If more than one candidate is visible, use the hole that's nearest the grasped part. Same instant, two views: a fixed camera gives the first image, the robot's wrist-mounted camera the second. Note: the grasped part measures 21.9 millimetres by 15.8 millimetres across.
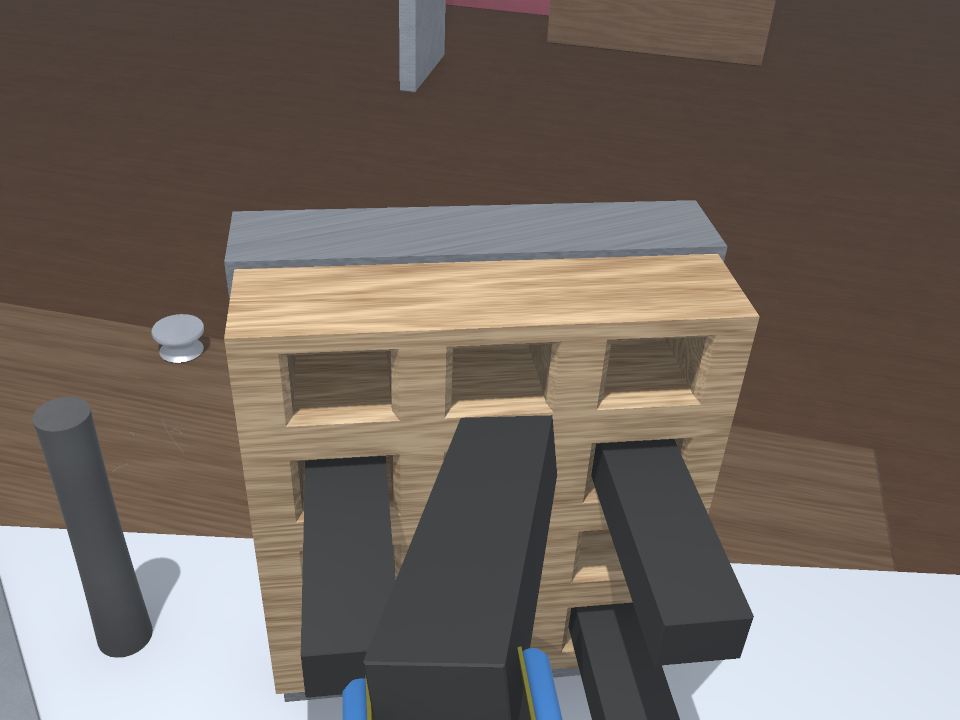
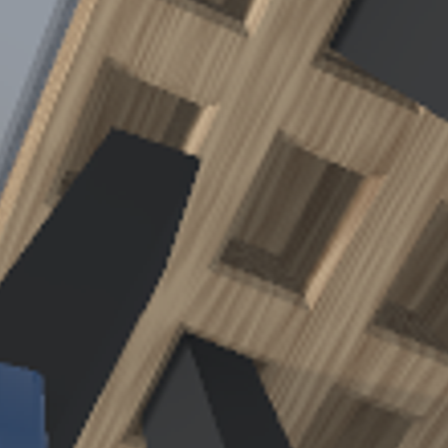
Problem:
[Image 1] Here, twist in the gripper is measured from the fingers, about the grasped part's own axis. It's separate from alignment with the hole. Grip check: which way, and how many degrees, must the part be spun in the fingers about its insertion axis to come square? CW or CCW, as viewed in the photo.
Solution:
CCW 2°

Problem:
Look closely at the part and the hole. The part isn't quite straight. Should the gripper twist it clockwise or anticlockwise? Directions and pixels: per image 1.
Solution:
clockwise

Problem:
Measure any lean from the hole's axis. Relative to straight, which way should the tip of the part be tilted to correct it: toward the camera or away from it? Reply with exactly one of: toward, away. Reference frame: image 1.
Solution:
toward

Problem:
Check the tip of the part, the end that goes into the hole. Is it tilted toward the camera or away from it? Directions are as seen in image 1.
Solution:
Away from it

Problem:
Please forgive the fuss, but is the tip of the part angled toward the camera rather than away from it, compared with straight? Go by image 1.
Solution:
No

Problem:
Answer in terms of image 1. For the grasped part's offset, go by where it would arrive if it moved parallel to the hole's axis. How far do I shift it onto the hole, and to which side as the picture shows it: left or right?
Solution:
2.0 mm to the right

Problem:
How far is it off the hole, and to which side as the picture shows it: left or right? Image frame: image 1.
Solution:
2.0 mm to the left

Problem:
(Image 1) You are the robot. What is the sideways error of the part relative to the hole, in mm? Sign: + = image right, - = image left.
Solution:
-2.0 mm

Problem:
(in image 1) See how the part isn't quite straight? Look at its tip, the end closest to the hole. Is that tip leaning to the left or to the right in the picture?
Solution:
Right

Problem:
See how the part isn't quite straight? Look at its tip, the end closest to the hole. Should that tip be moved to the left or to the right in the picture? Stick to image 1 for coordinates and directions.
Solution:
Left
